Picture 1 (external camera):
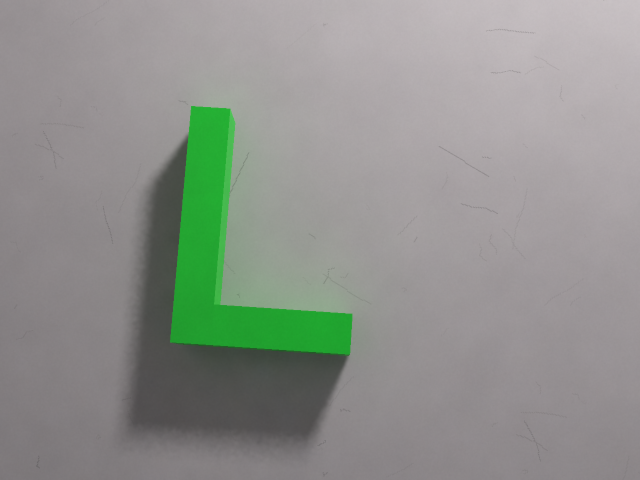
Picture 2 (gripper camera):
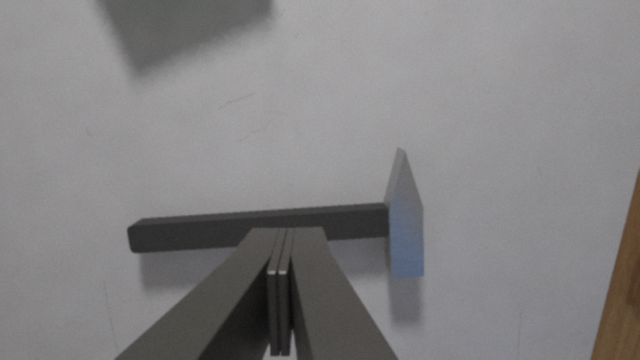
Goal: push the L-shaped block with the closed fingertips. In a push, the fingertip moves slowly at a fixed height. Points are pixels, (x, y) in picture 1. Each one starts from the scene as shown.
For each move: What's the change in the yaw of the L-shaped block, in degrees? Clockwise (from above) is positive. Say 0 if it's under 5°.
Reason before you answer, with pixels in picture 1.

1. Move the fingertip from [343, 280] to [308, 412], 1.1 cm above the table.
Center of mass: [232, 264]
Looking along the push, its line passes 6.2 cm left of the center of mass.
Pushing on the left turns it clockwise.
Answer: 43

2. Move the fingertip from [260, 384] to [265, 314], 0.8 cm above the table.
Center of mass: [232, 264]
Looking along the push, its line passes 2.0 cm right of the center of mass.
Pushing on the right turns it counterclockwise.
Answer: -7

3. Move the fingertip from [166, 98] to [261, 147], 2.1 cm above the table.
Center of mass: [232, 264]
Looking along the push, its line passes 6.5 cm left of the center of mass.
Pushing on the left turns it clockwise.
Answer: 30

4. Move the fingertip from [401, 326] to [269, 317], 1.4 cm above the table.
Center of mass: [232, 264]
Looking along the push, its line passes 2.8 cm left of the center of mass.
Pushing on the left turns it clockwise.
Answer: 21

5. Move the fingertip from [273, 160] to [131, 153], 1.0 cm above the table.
Center of mass: [232, 264]
Looking along the push, its line passes 6.2 cm right of the center of mass.
Pushing on the right turns it counterclockwise.
Answer: -41

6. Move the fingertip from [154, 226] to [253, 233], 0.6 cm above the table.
Center of mass: [232, 264]
Looking along the push, its line passes 2.0 cm left of the center of mass.
Pushing on the left turns it clockwise.
Answer: 32

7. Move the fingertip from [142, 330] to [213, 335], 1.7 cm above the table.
Center of mass: [232, 264]
Looking along the push, its line passes 4.0 cm right of the center of mass.
Pushing on the right turns it counterclockwise.
Answer: -23

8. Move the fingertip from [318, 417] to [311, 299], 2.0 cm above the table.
Center of mass: [232, 264]
Looking along the push, its line passes 4.3 cm right of the center of mass.
Pushing on the right turns it counterclockwise.
Answer: -22
